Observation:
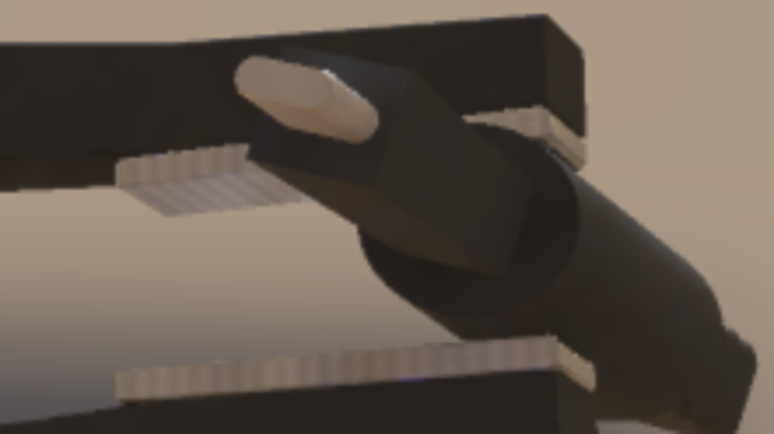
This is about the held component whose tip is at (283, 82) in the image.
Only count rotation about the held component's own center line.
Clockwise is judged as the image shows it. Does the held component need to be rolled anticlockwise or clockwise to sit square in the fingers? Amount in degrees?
Anticlockwise, 19°

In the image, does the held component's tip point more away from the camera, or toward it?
Toward
